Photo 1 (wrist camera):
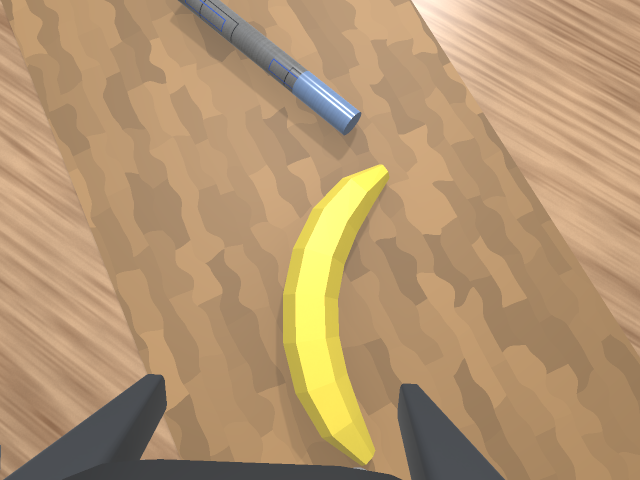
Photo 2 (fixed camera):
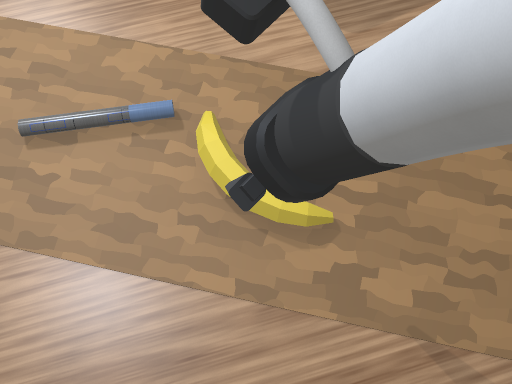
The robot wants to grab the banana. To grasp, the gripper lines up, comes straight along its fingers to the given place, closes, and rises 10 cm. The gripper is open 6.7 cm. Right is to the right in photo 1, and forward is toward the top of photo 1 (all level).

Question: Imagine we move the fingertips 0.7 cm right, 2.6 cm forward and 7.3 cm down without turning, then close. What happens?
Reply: The fingers miss it, and close on air.

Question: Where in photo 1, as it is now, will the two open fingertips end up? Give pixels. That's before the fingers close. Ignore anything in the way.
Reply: [240, 311] and [382, 317]

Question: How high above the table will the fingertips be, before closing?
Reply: 3.1 cm

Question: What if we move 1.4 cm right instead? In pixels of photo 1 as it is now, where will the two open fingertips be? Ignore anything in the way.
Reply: [215, 391] and [448, 400]
